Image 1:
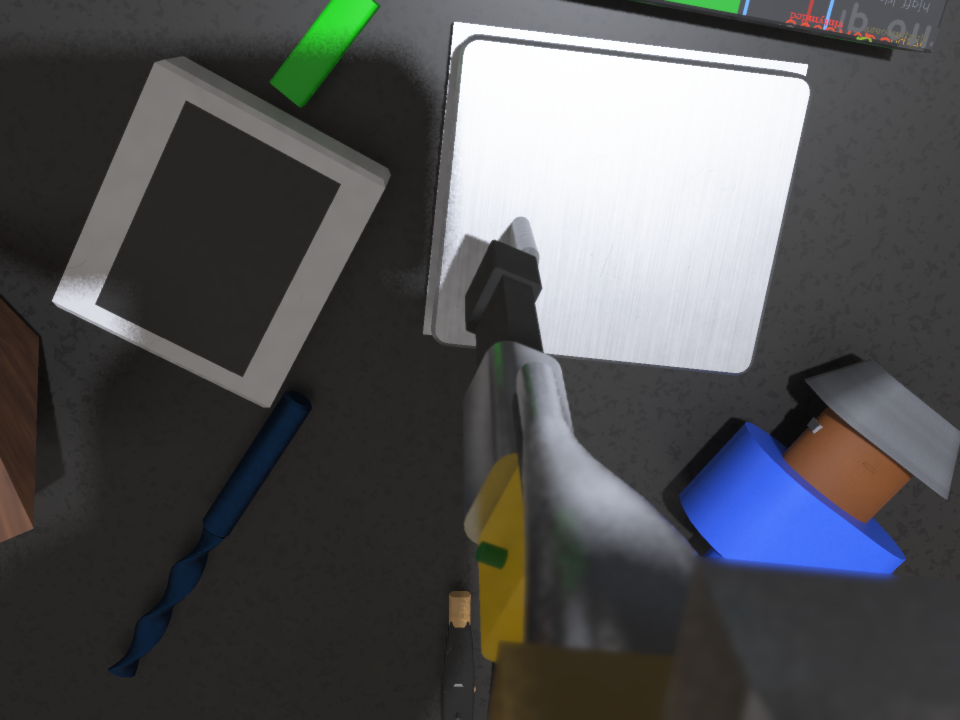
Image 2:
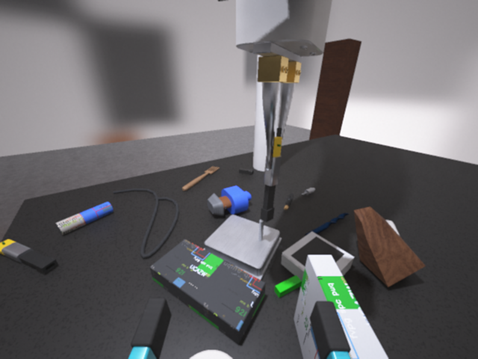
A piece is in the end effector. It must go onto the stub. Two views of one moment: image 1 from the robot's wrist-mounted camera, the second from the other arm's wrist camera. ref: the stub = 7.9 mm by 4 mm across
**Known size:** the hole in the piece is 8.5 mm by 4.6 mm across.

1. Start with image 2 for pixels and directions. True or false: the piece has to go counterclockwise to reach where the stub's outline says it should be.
True.
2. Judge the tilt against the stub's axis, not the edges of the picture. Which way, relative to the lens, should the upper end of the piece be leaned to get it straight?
Toward the lens
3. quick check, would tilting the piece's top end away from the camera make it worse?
yes
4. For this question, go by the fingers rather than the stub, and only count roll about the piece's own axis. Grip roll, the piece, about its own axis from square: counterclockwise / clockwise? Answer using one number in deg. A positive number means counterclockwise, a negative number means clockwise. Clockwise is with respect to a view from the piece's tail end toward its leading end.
-17
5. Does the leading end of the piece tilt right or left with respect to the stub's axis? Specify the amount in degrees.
left, 1°
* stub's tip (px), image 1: [527, 267]
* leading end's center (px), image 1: [500, 277]
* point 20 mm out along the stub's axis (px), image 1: [534, 297]
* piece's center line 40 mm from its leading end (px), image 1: [510, 379]
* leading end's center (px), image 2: [266, 219]
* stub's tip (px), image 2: [261, 220]
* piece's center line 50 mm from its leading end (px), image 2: [271, 177]
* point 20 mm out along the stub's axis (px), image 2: [263, 205]
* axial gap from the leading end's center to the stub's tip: 2 mm
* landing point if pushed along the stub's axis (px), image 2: [266, 220]
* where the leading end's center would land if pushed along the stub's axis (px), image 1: [499, 274]
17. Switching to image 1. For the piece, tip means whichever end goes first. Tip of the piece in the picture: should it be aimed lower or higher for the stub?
lower
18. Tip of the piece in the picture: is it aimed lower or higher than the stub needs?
higher
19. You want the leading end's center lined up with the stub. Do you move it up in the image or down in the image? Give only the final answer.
up
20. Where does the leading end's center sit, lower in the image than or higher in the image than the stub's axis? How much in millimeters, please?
lower, 1 mm
